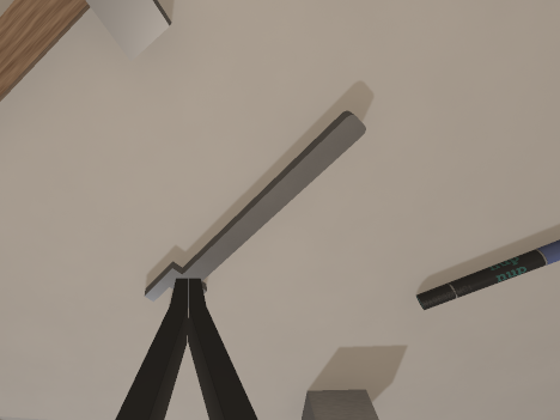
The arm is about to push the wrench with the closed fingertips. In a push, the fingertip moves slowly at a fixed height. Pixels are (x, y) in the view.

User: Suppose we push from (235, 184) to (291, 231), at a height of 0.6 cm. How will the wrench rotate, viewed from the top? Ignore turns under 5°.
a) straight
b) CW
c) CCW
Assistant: b
